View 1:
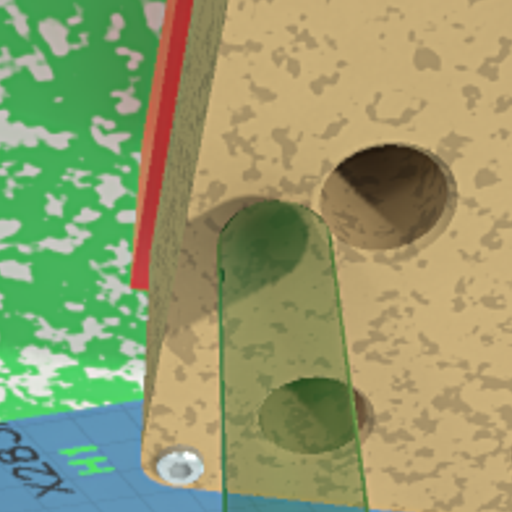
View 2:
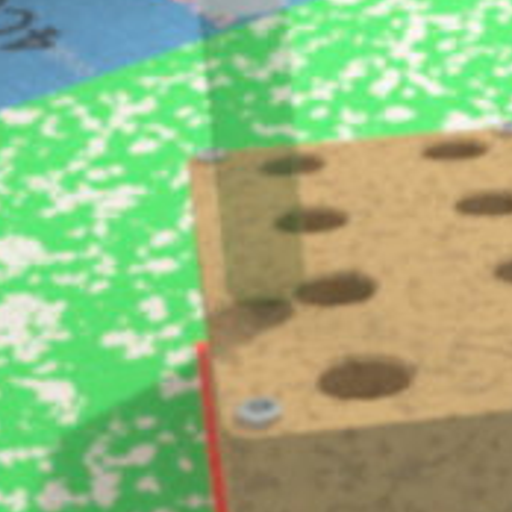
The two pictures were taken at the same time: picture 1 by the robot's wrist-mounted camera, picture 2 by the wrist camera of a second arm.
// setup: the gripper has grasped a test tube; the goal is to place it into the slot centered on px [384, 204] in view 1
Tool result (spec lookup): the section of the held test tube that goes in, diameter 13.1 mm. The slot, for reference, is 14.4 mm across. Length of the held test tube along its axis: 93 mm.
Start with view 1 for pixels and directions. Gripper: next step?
Move the test tube 13 mm right and 1 mm closer to the camera. Then push it straight in.
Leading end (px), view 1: (274, 243)
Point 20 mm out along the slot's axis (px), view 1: (407, 320)
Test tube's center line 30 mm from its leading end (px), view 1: (289, 433)
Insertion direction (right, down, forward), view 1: [0.02, -0.68, 0.73]
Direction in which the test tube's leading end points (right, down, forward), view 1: [0.02, -0.68, 0.73]
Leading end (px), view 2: (266, 293)
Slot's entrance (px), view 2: (332, 287)
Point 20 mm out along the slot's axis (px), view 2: (326, 173)
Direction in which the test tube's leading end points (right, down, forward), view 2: [0.05, 0.85, 0.52]
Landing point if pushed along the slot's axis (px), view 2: (267, 307)
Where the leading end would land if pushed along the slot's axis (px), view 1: (273, 230)
